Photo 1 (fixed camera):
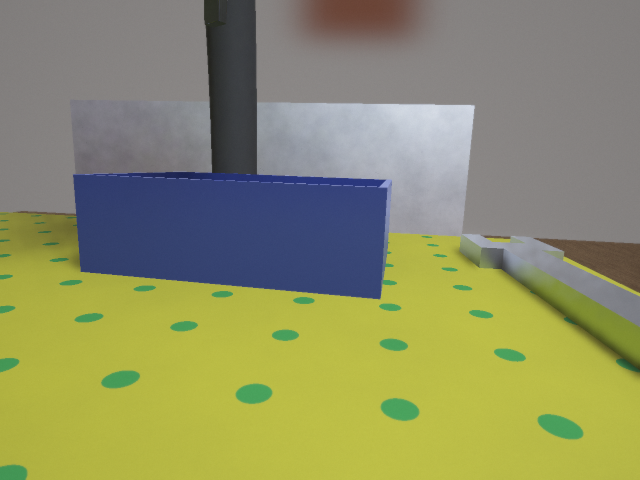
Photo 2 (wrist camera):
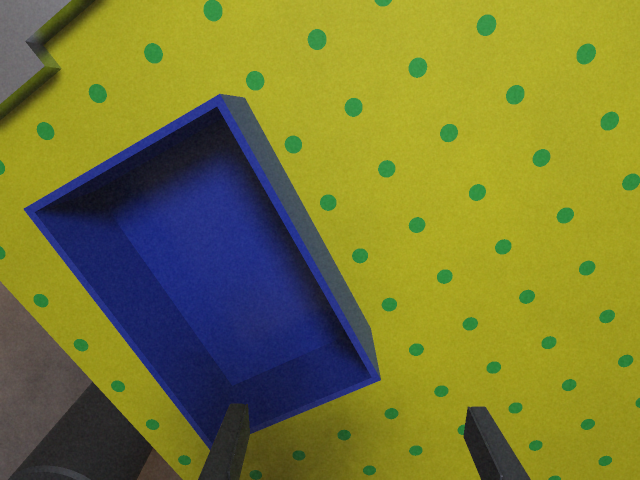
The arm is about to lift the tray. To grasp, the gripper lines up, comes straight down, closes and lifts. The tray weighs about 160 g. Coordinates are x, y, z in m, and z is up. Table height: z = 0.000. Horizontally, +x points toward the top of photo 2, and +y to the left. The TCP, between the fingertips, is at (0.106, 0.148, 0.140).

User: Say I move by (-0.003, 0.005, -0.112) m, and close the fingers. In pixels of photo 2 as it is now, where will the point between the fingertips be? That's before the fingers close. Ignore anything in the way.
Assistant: (334, 283)

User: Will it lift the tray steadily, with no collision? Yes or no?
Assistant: Yes
